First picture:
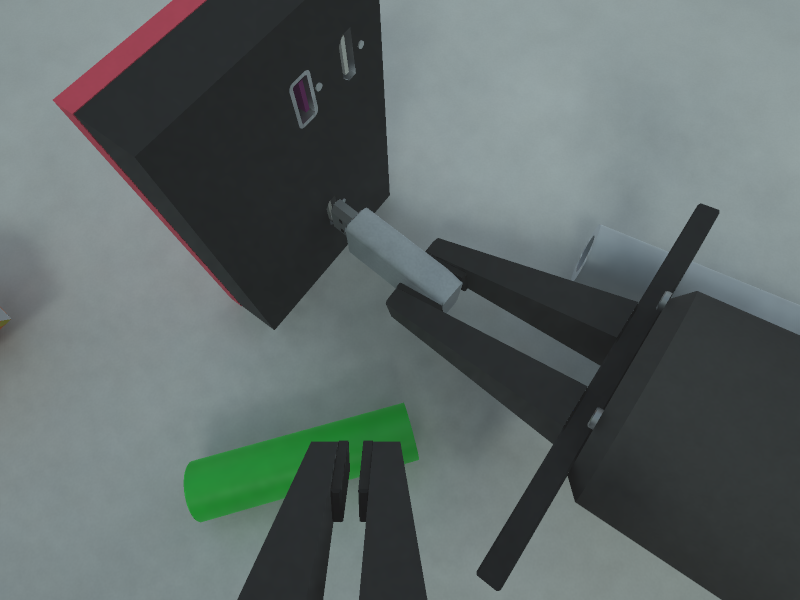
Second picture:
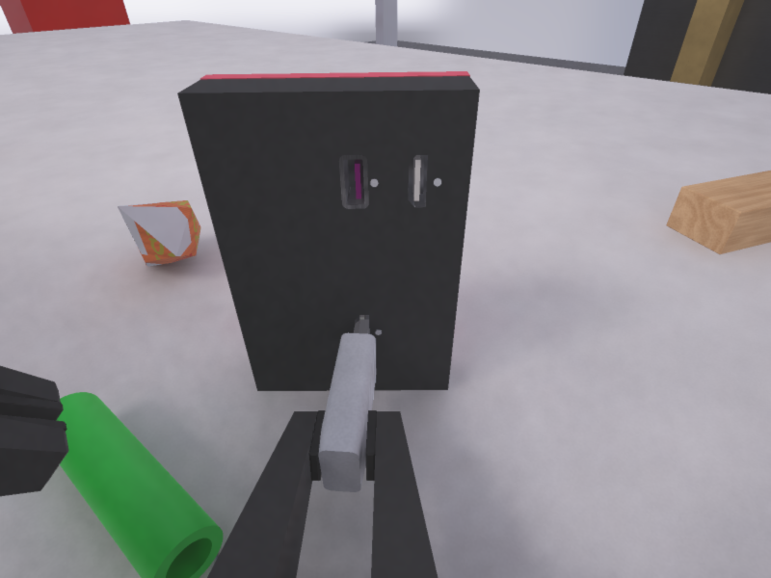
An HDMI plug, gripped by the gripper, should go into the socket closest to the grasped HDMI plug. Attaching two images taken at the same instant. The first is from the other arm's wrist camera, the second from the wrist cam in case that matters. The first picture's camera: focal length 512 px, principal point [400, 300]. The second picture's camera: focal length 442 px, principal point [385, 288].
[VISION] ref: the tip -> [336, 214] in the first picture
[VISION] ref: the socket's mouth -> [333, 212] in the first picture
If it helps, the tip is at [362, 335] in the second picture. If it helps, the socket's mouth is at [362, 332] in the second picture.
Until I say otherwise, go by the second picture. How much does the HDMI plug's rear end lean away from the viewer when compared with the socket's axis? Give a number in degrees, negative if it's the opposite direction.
+1

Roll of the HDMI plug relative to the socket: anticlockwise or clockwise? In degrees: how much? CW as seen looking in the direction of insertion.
1 deg clockwise

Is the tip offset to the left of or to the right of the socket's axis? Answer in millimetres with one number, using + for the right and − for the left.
+0.1

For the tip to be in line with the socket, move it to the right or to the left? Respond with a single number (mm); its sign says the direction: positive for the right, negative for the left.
-0.1

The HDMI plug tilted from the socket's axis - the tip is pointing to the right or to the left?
Right

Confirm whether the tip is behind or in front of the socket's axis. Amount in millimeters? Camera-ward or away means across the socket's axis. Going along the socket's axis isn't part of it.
0.0 mm
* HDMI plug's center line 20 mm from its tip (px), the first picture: [382, 249]
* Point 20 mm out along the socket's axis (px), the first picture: [381, 244]
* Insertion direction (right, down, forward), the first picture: [-0.81, -0.55, 0.22]
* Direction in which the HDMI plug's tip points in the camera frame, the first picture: [-0.76, -0.61, 0.22]
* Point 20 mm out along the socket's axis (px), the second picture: [359, 377]
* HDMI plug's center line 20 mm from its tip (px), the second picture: [355, 382]
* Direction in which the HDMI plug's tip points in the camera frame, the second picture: [0.07, -0.60, 0.80]
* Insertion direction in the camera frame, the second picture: [0.00, -0.59, 0.81]
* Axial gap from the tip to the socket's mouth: 1.4 mm
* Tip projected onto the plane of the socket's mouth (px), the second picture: [362, 332]
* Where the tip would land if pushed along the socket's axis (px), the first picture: [333, 211]

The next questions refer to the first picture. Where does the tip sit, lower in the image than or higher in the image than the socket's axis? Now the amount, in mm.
0.1 mm higher

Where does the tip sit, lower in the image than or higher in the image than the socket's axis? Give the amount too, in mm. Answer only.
0.1 mm higher
